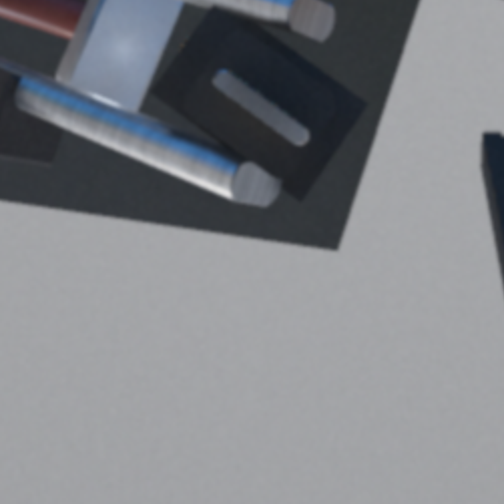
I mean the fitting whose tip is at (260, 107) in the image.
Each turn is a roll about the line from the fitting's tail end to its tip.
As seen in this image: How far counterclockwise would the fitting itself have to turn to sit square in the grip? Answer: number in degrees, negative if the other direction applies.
17
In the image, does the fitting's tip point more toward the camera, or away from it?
toward
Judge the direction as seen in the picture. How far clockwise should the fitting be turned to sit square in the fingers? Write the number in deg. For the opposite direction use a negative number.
-17
